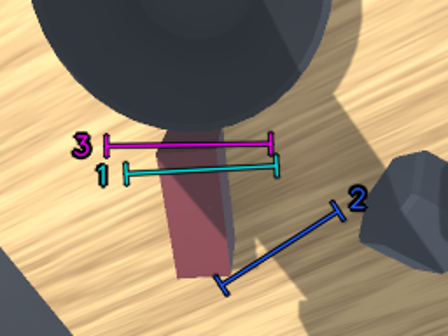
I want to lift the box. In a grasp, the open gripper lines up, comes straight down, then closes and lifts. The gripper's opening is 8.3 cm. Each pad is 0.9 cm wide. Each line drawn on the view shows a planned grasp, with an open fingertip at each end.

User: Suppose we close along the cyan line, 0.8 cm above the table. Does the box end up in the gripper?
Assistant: Yes.
